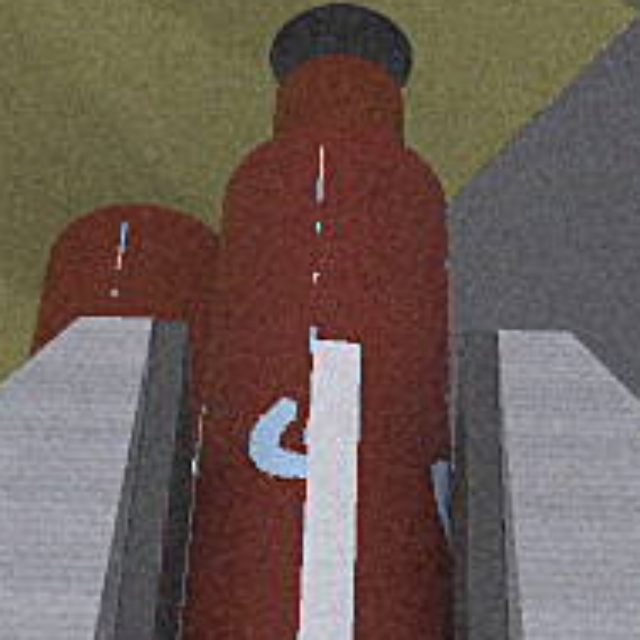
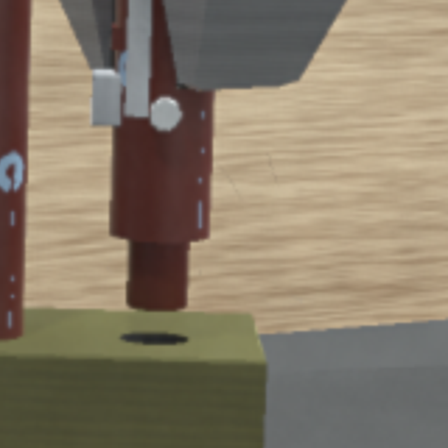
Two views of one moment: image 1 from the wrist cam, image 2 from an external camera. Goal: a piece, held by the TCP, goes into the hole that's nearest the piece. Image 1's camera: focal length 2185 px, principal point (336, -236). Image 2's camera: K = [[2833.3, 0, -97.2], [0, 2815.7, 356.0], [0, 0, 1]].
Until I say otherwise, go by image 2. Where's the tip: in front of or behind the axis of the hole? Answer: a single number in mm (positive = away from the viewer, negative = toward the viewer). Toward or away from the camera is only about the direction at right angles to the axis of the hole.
0.1
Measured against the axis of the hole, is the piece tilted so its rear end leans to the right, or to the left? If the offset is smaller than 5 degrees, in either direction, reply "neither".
neither
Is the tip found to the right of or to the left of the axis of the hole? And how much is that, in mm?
0.1 mm right
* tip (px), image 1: (339, 101)
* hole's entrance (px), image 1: (341, 59)
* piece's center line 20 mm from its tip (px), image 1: (326, 390)
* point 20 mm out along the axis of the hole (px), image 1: (329, 332)
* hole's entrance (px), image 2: (154, 338)
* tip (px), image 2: (156, 306)
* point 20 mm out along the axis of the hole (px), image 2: (160, 164)
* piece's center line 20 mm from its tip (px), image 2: (162, 132)
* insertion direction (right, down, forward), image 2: [-0.02, 0.98, 0.19]
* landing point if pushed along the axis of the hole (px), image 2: (155, 338)
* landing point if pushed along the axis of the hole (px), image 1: (341, 57)
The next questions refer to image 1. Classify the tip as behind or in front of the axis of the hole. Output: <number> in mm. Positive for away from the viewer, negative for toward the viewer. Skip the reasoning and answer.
-0.2
